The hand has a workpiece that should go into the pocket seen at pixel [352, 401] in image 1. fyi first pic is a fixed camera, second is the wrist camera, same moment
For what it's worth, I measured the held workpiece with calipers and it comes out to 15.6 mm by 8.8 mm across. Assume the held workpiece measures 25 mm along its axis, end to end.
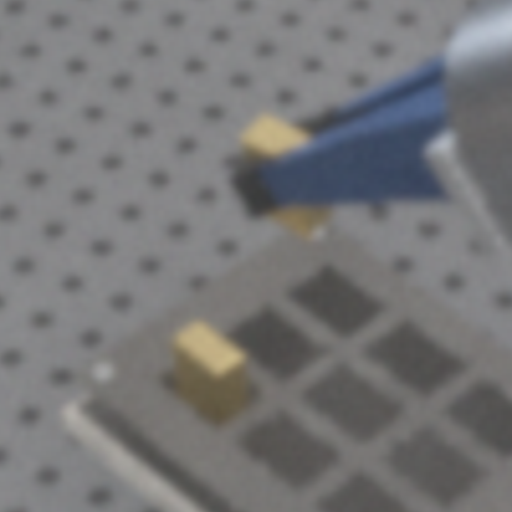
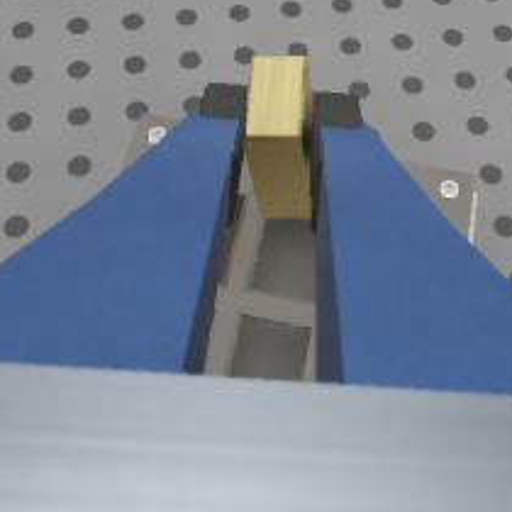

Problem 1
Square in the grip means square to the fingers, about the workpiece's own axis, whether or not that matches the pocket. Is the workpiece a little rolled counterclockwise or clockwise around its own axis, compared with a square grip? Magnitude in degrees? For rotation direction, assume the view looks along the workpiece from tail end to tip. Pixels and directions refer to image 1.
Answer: 0°
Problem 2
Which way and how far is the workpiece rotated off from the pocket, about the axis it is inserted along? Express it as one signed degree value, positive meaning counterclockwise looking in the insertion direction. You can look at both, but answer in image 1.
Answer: +8°
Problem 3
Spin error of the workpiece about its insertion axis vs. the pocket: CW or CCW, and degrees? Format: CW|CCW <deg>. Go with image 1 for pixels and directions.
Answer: CCW 8
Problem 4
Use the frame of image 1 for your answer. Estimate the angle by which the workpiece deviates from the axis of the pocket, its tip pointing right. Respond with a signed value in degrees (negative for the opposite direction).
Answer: +6
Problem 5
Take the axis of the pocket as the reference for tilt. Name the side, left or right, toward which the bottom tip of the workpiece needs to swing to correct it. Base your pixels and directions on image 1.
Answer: left
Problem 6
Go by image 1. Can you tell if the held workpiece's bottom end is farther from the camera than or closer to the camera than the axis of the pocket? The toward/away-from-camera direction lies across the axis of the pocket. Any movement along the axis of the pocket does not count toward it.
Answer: farther
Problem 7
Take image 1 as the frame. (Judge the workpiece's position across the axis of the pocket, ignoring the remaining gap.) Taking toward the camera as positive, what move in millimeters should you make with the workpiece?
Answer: 12.2 mm
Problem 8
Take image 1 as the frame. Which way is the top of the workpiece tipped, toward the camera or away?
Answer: toward
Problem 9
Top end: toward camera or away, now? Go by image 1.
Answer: toward
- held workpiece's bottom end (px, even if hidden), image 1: (295,214)
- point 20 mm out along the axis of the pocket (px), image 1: (350,341)
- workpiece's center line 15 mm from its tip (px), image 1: (286,169)
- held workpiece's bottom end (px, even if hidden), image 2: (290,178)
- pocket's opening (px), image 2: (266,370)
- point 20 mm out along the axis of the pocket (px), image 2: (268,333)
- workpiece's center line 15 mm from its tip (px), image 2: (281,130)
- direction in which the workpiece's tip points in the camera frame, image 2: [0.04, 0.63, 0.78]
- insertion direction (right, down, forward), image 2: [-0.08, 0.61, 0.79]
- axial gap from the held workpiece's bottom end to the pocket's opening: 48.9 mm
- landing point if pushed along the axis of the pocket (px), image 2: (282,293)
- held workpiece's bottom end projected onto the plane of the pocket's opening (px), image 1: (304,365)
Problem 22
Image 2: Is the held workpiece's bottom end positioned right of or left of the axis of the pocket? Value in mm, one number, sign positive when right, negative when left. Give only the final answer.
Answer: +2.2
